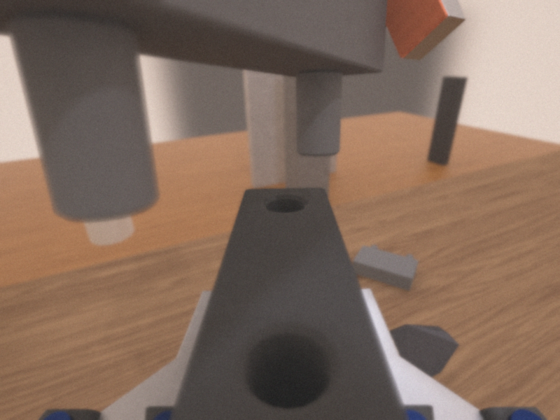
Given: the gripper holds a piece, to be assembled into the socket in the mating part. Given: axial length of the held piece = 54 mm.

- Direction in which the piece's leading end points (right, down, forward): [0.02, 0.95, 0.30]
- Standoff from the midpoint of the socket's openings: 14.2 mm
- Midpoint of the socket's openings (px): (285, 252)
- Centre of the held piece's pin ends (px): (252, 171)
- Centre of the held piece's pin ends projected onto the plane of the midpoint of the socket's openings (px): (256, 252)
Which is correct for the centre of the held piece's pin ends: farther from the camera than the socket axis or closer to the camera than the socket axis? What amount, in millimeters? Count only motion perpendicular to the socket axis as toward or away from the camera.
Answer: 0.4 mm farther
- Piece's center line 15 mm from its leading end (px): (246, 63)
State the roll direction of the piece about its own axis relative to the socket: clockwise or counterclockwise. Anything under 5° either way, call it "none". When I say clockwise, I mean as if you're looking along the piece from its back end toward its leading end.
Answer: Clockwise
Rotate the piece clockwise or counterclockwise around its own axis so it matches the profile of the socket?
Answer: Counterclockwise
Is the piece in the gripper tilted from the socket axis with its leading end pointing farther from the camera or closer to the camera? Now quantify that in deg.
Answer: 6.1° closer
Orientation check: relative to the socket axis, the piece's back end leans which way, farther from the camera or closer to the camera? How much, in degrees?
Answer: 6.1° farther
